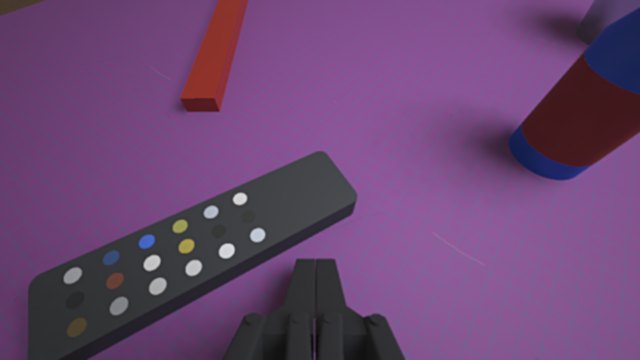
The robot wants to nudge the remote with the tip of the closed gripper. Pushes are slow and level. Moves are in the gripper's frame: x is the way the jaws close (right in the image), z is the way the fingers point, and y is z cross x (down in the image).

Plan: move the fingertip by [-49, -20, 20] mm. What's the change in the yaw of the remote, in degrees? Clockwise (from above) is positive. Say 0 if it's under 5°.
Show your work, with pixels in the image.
The push goes from [315, 268] to [228, 215].
In the image, it goes mostly left.
The center of mass is at [216, 240].
The push's line passes above the center of mass.
Pushing left, above the center of mass, turns it counterclockwise.
Answer: -21

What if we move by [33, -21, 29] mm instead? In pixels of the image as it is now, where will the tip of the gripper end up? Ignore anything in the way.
[373, 210]

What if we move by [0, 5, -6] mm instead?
[315, 283]

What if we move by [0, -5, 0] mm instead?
[315, 259]
